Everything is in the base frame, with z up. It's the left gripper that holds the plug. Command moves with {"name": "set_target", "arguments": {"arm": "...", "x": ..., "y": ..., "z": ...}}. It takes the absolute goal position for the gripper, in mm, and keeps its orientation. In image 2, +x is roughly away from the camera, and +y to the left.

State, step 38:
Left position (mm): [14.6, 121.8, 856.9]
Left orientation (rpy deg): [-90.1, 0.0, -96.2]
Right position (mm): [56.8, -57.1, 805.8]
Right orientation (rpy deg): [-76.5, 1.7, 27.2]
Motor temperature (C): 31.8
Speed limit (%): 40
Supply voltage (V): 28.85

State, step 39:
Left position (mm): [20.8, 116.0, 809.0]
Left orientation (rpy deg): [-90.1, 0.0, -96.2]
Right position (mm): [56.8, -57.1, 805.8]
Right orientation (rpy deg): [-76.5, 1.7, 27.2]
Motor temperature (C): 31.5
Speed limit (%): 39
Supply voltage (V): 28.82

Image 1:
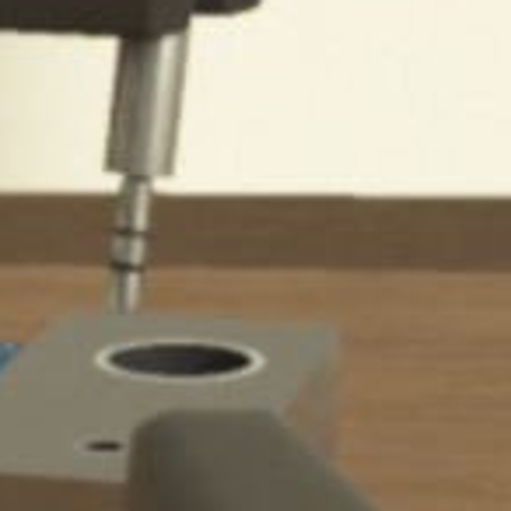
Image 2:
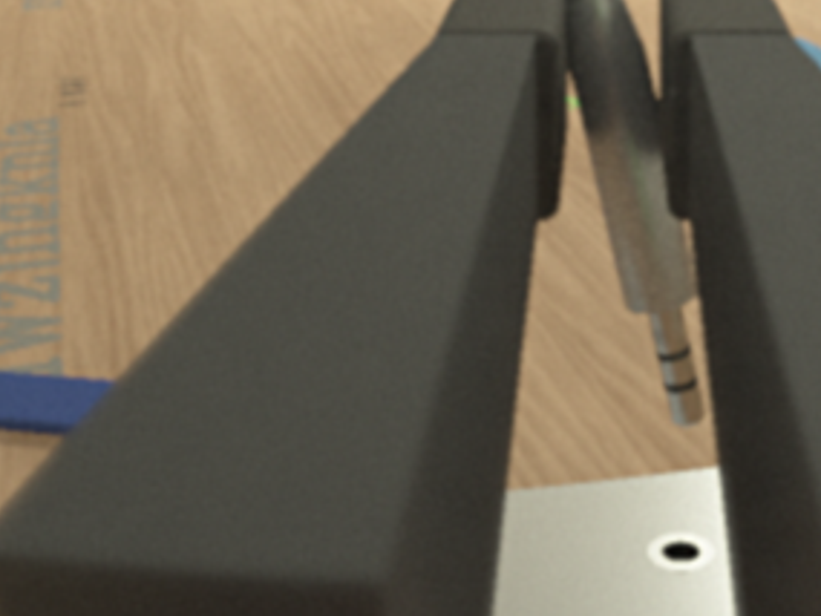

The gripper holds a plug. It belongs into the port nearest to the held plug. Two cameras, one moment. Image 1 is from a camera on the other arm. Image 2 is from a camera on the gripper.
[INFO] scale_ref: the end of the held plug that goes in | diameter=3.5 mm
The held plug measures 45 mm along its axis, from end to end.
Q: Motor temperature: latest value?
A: 31.5 C
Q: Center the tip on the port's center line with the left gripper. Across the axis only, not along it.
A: {"name": "set_target", "arguments": {"arm": "left", "x": 19.0, "y": 116.8, "z": 809.0}}
